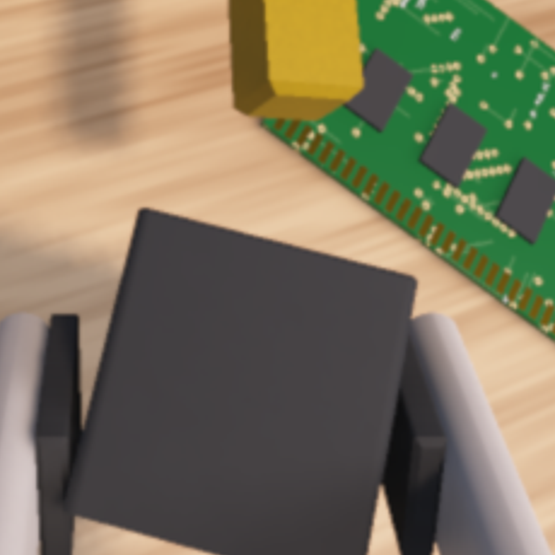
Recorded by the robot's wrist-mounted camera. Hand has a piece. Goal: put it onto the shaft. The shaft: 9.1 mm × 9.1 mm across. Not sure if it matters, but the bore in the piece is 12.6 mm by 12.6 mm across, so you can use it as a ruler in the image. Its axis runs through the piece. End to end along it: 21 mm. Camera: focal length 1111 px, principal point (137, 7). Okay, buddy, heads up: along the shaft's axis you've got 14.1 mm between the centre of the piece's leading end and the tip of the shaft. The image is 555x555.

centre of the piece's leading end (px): (265, 248)
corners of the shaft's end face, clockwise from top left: (246, 116), (276, 94), (349, 99), (316, 120)
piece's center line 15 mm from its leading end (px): (223, 439)
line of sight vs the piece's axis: 86°
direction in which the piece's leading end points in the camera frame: [0.25, -0.94, 0.25]
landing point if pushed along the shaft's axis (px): (256, 83)
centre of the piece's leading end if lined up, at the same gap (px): (308, 262)

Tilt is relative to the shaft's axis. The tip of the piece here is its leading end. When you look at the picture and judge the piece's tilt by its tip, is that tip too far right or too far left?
The tip is too far right.

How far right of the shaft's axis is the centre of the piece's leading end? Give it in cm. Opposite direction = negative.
-0.35

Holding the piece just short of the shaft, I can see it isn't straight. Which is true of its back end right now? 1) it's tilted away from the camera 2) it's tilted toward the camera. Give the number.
1

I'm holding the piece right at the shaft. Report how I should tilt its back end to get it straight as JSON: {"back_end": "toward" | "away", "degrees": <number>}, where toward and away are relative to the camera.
{"back_end": "toward", "degrees": 5}

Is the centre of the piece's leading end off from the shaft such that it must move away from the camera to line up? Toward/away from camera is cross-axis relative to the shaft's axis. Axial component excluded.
yes

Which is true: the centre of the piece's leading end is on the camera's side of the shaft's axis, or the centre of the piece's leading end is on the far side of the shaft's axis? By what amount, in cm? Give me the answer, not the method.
0.84 cm to the camera's side

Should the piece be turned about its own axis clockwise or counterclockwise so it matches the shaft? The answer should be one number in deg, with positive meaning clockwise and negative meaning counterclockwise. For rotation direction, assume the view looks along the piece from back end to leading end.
17
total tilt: 17°
